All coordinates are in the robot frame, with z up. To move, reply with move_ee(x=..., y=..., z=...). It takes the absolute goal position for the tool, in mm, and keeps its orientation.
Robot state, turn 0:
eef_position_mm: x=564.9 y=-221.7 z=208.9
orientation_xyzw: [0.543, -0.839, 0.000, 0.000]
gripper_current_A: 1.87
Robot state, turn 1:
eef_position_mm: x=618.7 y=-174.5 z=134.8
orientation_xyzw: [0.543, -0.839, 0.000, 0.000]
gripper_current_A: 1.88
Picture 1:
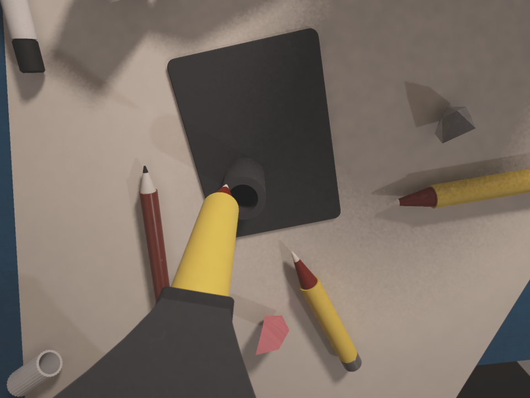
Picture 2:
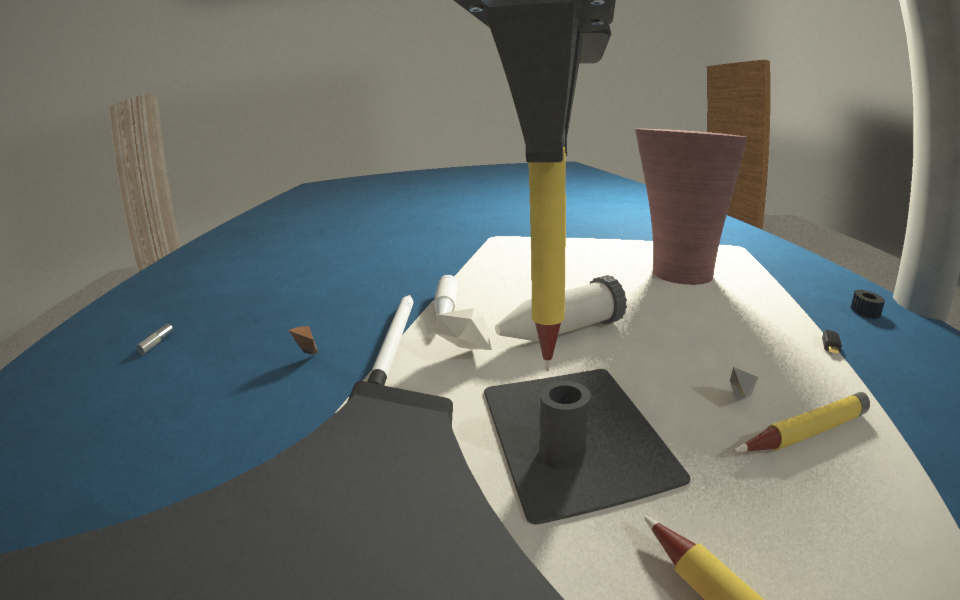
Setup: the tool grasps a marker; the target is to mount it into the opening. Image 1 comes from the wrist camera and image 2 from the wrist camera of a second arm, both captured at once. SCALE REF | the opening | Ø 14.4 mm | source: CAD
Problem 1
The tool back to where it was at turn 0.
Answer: move_ee(x=564.9, y=-221.7, z=208.9)

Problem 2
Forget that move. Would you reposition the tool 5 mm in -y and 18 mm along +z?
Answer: move_ee(x=618.7, y=-179.5, z=152.8)
